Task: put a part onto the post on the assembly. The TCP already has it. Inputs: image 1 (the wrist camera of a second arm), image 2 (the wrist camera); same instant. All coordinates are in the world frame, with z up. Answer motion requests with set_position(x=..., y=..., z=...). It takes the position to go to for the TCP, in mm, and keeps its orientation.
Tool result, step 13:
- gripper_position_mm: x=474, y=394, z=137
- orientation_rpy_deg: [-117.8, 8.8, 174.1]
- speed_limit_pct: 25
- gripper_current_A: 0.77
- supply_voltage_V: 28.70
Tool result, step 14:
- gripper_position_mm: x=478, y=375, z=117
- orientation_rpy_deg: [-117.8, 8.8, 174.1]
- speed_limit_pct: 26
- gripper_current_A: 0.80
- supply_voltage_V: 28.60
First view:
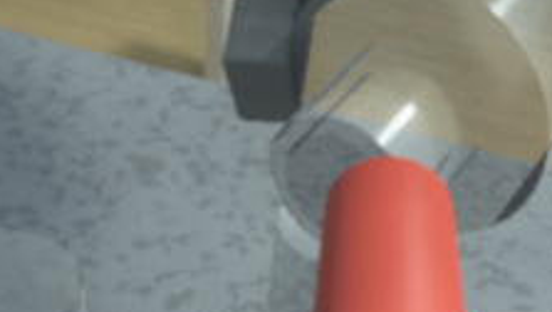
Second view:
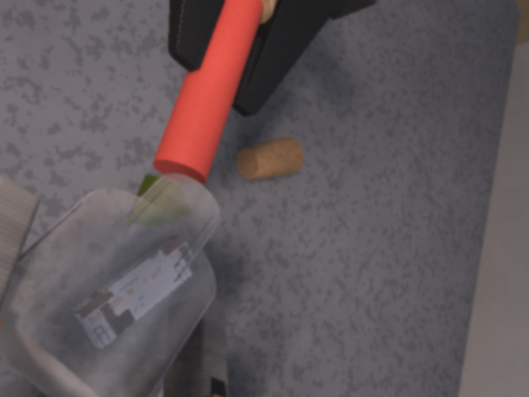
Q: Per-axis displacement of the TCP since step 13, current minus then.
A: x=4, y=-19, z=-20
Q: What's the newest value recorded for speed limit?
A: 26%
